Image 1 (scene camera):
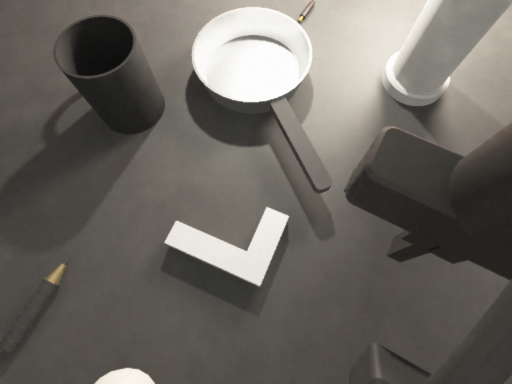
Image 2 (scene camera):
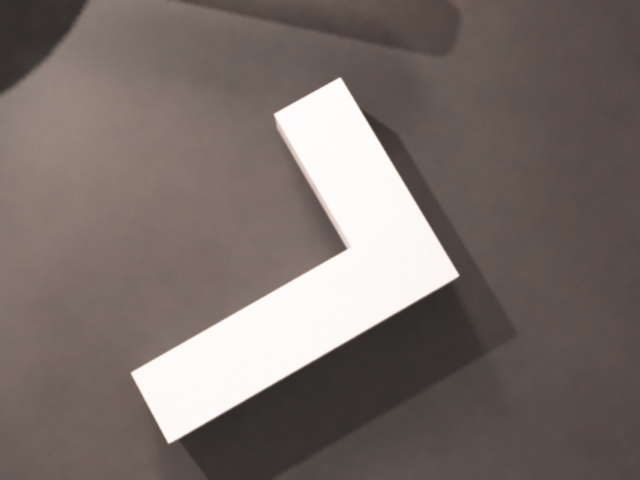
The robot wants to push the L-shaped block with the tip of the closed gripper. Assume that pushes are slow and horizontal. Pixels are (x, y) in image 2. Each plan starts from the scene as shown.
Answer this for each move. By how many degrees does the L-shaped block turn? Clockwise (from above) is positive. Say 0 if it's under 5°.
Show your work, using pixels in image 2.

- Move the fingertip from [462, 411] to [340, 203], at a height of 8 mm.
Center of mass: [313, 273]
Looking along the push, its line passes 23 mm right of the center of mass.
Pushing on the right turns it counterclockwise.
Answer: -37

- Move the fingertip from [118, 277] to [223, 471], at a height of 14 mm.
Center of mass: [313, 273]
Looking along the push, its line passes 64 mm right of the center of mass.
Pushing on the right turns it counterclockwise.
Answer: -33

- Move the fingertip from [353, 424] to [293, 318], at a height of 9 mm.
Center of mass: [313, 273]
Looking along the push, its line passes 15 mm left of the center of mass.
Pushing on the left turns it clockwise.
Answer: 12

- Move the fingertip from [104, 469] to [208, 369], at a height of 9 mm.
Center of mass: [313, 273]
Looking along the push, its line passes 1 mm left of the center of mass.
That leaves almost no lever to turn it.
Answer: 0

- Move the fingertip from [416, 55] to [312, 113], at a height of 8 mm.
Center of mass: [313, 273]
Looking along the push, its line passes 55 mm right of the center of mass.
Pushing on the right turns it counterclockwise.
Answer: -11
